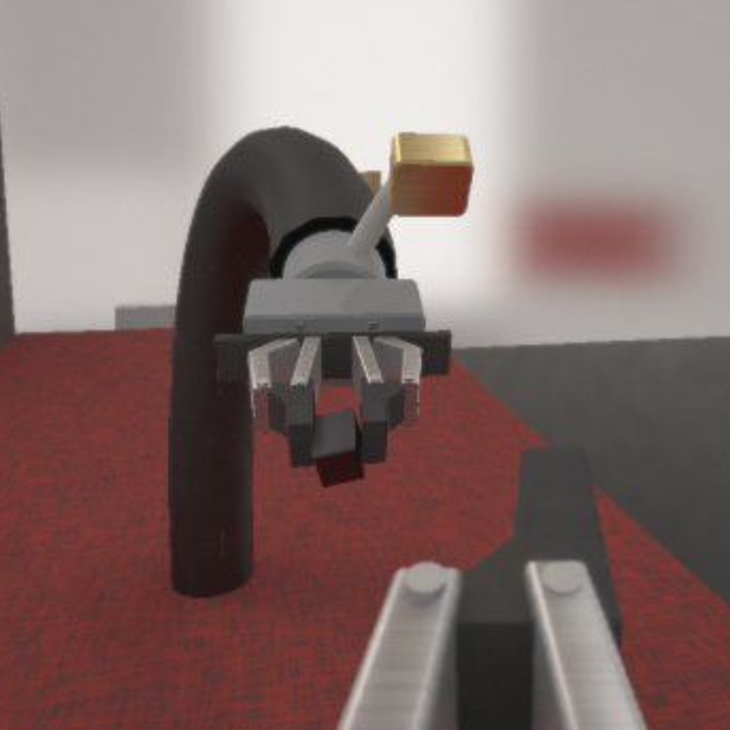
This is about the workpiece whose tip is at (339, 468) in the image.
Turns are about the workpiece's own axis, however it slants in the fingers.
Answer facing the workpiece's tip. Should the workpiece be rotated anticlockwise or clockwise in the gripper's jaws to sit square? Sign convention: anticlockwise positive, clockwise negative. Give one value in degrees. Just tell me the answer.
-13
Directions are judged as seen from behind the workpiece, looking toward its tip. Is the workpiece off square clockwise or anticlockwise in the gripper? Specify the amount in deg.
Clockwise, 13 degrees
